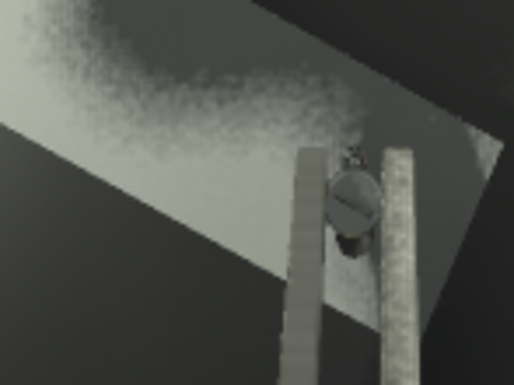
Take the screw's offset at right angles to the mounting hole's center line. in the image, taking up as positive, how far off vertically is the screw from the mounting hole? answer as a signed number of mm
+8 mm
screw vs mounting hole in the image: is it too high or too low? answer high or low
high
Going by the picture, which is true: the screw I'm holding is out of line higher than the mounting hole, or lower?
higher
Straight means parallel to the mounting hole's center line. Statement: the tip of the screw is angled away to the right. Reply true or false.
true
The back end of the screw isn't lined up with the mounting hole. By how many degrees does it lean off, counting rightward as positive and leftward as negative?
-10°
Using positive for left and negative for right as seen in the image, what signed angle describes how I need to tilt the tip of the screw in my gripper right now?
10°
